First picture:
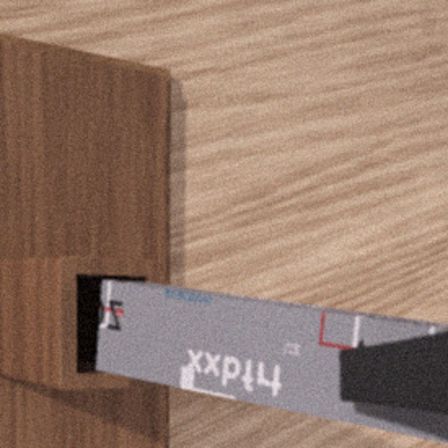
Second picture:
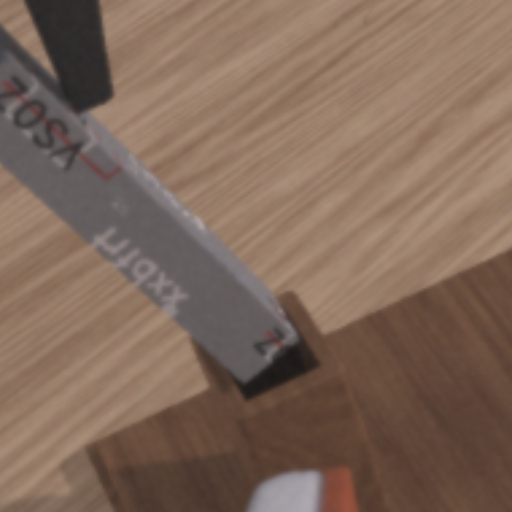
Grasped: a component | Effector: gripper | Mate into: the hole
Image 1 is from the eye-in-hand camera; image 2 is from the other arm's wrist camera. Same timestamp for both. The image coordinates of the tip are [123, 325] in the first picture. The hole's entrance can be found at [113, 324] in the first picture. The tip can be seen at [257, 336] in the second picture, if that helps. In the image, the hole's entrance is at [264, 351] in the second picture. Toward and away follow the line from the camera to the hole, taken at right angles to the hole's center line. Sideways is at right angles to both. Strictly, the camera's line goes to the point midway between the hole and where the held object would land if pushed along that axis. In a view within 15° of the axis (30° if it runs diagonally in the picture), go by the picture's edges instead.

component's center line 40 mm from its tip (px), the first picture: [307, 356]
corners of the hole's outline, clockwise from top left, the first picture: [76, 273], [147, 276], [147, 371], [76, 374]
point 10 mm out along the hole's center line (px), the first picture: [137, 326]
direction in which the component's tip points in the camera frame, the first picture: [-0.87, -0.15, 0.47]
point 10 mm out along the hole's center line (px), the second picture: [249, 311]
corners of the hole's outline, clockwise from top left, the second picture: [209, 337], [282, 304], [322, 366], [245, 401]
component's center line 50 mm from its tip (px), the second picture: [59, 149]
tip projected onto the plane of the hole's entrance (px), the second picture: [264, 352]
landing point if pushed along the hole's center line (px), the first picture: [113, 324]
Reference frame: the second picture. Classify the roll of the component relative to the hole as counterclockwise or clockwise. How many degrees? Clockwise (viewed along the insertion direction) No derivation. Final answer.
clockwise, 1°
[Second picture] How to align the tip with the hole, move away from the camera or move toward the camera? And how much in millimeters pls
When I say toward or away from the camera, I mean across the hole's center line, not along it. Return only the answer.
0 mm
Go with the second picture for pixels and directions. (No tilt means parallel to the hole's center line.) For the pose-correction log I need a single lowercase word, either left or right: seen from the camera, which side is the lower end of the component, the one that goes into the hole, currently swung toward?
right
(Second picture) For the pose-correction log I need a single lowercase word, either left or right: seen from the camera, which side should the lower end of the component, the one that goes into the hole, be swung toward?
left
